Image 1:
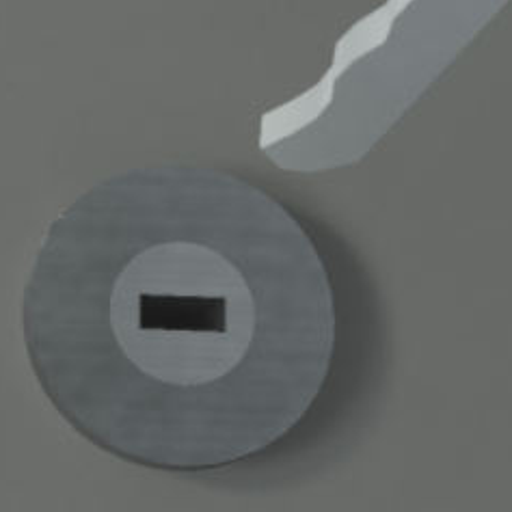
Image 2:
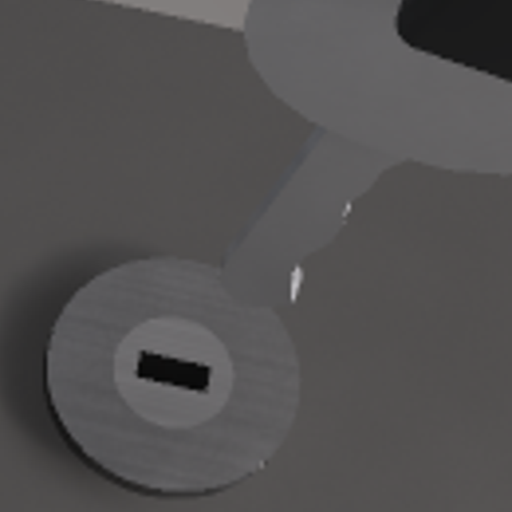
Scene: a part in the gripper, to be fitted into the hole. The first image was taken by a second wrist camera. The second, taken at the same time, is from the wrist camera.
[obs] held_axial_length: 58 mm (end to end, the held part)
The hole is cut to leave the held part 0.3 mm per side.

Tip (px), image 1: [296, 154]
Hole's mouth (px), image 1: [182, 313]
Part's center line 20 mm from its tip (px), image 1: [395, 36]
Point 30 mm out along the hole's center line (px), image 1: [305, 213]
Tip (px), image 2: [248, 291]
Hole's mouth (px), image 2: [173, 371]
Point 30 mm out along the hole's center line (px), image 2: [253, 243]
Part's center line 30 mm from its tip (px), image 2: [378, 133]
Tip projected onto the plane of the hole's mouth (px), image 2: [169, 411]
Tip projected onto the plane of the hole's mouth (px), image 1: [176, 262]

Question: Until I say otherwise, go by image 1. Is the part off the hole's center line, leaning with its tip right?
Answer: Yes

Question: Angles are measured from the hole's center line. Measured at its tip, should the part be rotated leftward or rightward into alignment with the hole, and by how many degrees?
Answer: Leftward, 2°

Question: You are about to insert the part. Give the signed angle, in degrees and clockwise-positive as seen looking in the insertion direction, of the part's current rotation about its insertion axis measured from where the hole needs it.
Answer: +6°

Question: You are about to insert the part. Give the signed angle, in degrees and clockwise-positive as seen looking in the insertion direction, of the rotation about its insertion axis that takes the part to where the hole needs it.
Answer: -6°

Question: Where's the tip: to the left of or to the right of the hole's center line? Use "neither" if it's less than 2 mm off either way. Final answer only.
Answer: neither

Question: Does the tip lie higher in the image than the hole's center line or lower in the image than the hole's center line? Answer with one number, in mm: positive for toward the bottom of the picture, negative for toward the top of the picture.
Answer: -4.8

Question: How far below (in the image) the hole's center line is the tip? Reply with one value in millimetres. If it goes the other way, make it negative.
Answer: -4.8

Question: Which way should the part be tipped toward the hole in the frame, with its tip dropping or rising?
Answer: rising
